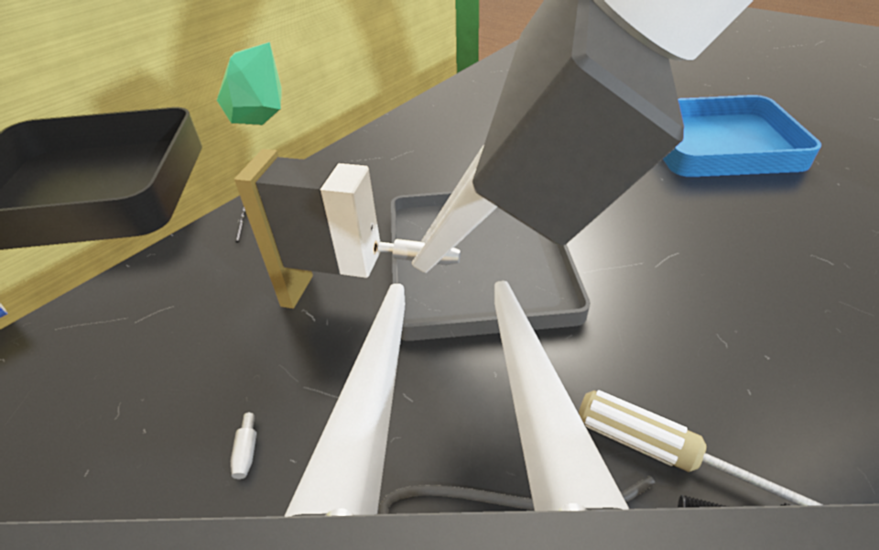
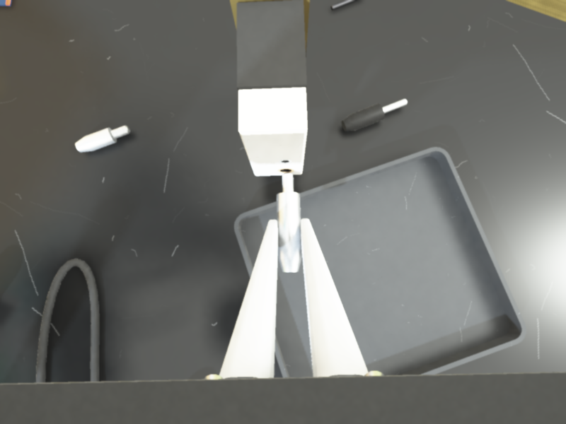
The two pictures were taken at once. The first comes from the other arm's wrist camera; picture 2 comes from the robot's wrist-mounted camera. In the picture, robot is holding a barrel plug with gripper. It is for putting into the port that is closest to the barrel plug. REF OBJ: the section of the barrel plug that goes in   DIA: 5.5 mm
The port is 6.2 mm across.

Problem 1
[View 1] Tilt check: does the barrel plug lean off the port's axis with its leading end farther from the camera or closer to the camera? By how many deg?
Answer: 0°

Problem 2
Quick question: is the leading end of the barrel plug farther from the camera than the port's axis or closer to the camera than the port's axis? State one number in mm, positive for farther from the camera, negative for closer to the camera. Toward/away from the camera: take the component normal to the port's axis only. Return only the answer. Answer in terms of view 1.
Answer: 0.6
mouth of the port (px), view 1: (375, 247)
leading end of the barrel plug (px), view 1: (378, 246)
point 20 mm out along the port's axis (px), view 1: (407, 251)
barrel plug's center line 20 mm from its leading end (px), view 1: (410, 250)
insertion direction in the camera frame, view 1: [-0.97, -0.13, 0.19]
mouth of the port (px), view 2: (285, 170)
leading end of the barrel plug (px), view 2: (287, 173)
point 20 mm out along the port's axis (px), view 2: (286, 209)
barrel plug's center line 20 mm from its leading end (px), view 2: (288, 212)
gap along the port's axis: 1.7 mm
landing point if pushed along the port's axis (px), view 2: (287, 170)
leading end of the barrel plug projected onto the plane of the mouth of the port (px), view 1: (375, 246)
